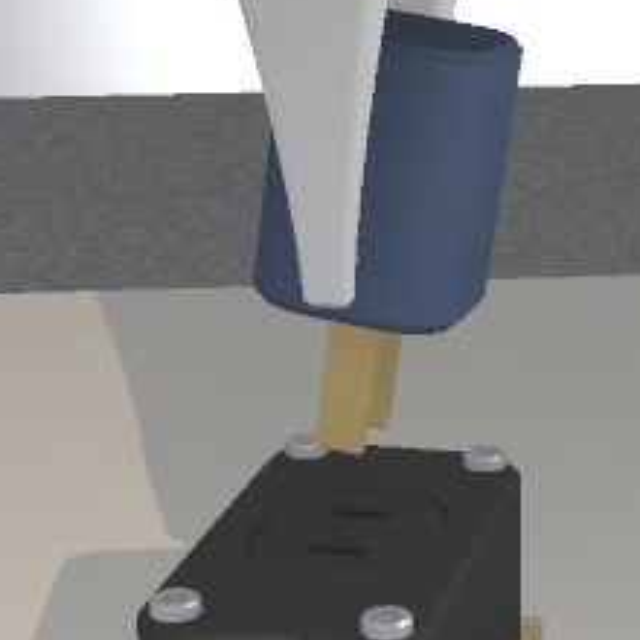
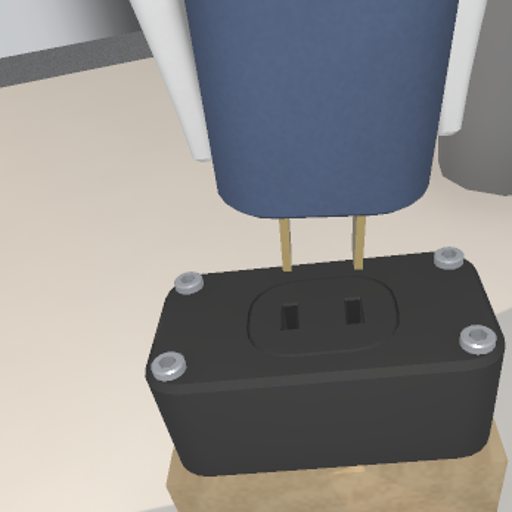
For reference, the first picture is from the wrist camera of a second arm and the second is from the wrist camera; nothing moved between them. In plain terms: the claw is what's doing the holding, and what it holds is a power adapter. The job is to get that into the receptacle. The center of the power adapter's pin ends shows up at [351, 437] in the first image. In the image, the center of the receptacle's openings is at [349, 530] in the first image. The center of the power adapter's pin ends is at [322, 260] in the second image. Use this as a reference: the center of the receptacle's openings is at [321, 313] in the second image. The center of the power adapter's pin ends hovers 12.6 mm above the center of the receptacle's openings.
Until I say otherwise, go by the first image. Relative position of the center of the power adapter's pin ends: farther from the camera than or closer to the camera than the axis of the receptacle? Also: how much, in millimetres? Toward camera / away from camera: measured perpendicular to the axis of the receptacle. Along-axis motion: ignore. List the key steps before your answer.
The first image: lower end at [351, 437], receptacle at [349, 530]
The second image: lower end at [322, 260], receptacle at [321, 313]
Let g be the gap along the axis, d the offset away from the first image's camera, and s the offset to the right in the first image
s ≈ 0.8 mm
In the first image it looks 12.0 mm out along the axis: 0.92 g + 0.38 d = 12.0
In the second image it looks 1.1 mm across the axis (right is positive): 0.97 d + 0.24 s = 1.1
Solving: g = 12.7 mm, d = 0.9 mm
=> 0.9 mm farther

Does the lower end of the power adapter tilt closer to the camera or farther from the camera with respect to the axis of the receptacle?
closer
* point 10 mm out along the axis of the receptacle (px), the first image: [346, 459]
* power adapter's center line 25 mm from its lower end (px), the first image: [377, 248]
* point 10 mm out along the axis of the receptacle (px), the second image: [317, 271]
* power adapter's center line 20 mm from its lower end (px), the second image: [321, 162]
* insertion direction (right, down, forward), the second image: [0.11, 0.73, 0.67]
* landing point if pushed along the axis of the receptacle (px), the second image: [327, 314]
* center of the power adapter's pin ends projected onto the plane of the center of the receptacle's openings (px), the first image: [354, 527]
